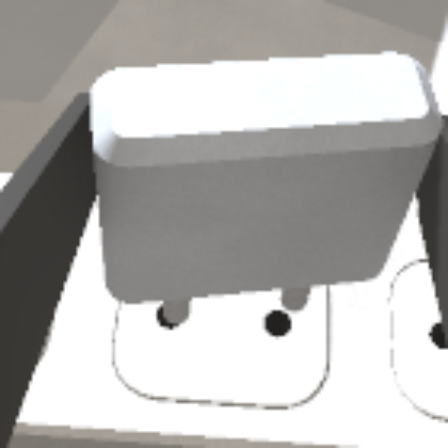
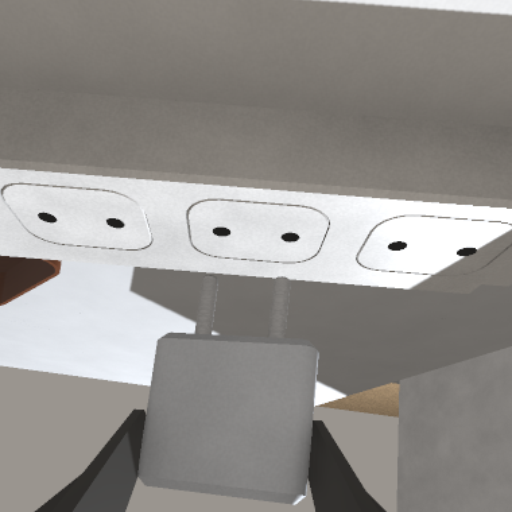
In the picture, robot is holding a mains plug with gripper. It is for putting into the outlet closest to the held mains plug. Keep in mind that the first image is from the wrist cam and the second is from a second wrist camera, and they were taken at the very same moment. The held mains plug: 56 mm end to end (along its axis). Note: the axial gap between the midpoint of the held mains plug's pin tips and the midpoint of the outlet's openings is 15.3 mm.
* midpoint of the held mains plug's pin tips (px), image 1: [235, 306]
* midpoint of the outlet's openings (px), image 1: [224, 319]
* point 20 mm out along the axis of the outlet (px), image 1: [227, 266]
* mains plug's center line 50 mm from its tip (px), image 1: [265, 123]
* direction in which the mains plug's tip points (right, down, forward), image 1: [-0.09, 0.63, 0.77]
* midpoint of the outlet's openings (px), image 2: [255, 234]
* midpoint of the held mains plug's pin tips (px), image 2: [245, 278]
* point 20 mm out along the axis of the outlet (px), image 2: [250, 303]
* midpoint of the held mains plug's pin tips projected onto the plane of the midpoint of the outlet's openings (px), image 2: [250, 225]
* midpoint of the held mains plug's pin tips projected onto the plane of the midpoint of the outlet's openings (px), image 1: [232, 345]

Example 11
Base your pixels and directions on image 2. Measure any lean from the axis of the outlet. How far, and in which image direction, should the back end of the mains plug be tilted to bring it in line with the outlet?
2° to the right

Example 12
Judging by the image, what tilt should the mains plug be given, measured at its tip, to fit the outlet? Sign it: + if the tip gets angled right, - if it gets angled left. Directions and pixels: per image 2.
-2°

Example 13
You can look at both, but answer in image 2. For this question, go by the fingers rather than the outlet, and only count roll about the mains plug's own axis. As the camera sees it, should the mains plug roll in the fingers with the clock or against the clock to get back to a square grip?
with the clock

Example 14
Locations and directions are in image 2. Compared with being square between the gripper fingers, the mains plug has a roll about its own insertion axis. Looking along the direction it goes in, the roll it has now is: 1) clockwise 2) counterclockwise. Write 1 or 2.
2

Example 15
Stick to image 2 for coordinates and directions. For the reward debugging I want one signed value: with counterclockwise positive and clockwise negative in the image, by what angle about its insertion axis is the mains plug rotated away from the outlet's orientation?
12°

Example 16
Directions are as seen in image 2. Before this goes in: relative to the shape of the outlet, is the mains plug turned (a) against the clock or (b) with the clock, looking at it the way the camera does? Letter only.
a

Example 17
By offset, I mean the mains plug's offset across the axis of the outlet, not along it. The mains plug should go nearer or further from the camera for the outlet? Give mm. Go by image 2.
Further, 4.6 mm.

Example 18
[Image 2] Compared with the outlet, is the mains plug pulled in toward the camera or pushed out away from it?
Pulled in

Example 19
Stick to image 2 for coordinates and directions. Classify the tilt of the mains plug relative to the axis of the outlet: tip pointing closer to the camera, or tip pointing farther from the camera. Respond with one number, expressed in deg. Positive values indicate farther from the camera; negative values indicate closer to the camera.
0

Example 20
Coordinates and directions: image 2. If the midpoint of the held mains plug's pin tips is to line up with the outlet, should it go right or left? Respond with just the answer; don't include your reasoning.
right

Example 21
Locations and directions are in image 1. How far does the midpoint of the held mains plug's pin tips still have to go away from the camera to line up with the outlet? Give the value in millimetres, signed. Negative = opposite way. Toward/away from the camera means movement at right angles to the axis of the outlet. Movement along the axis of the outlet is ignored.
4.6
